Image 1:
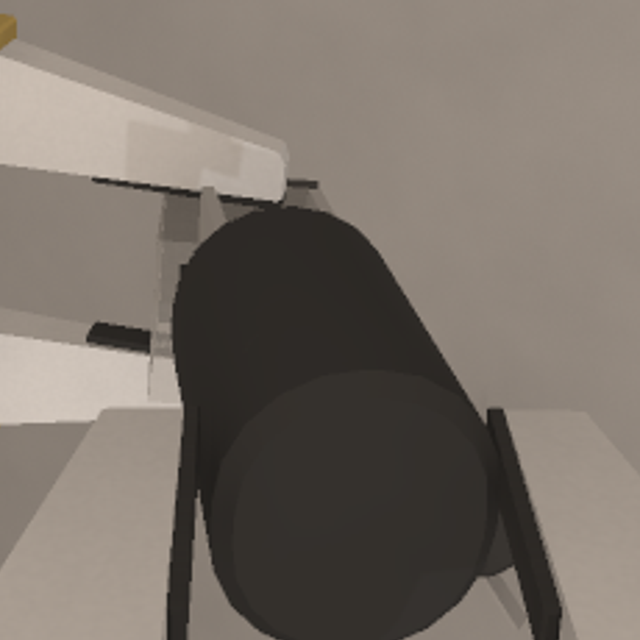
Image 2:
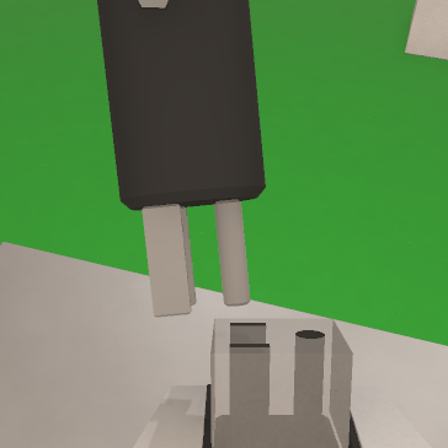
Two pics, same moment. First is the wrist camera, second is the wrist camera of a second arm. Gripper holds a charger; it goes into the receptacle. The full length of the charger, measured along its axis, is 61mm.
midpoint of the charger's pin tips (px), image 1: (256, 253)
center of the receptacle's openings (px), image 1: (234, 328)
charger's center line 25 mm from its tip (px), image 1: (289, 339)
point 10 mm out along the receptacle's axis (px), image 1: (233, 369)
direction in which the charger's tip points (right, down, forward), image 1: [-0.14, -0.32, 0.94]
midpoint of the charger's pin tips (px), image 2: (204, 307)
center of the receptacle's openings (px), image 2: (277, 334)
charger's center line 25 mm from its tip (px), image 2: (190, 167)
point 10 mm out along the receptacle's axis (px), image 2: (278, 279)
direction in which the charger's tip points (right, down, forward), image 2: [0.10, 0.99, 0.10]
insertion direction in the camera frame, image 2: [0.00, 0.97, 0.23]
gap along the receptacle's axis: 4.5 mm
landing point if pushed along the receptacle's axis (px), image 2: (205, 331)
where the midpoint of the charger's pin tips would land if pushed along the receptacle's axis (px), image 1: (256, 237)
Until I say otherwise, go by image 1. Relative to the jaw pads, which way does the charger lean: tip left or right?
left
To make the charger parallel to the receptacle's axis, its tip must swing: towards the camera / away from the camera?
towards
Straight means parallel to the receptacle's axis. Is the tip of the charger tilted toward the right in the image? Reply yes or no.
no
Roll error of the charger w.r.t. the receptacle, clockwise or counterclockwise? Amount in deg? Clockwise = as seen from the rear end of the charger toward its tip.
0 deg
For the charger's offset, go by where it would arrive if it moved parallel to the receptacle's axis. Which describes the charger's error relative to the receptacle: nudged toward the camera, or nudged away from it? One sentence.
It's nudged toward the camera.
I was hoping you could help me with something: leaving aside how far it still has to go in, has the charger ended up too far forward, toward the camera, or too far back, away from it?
forward
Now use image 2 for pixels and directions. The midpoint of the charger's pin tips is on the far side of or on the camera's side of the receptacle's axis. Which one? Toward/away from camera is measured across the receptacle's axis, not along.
far side
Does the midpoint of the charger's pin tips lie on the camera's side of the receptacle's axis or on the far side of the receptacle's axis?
far side
